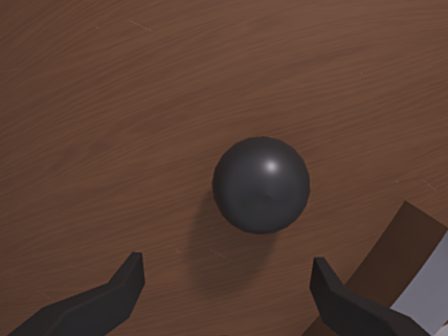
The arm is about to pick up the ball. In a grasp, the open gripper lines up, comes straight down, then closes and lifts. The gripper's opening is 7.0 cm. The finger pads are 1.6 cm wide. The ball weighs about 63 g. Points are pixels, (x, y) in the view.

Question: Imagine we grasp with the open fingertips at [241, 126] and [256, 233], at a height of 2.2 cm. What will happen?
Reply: It's held firmly, and lifts cleanly.
